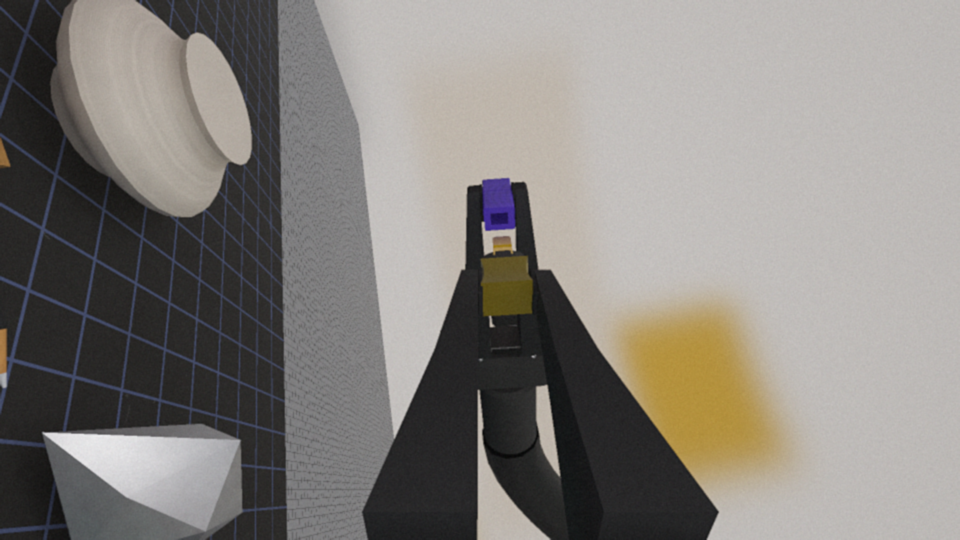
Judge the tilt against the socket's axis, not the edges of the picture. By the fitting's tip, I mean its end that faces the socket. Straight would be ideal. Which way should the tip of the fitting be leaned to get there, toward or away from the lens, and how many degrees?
Toward the lens, 7°
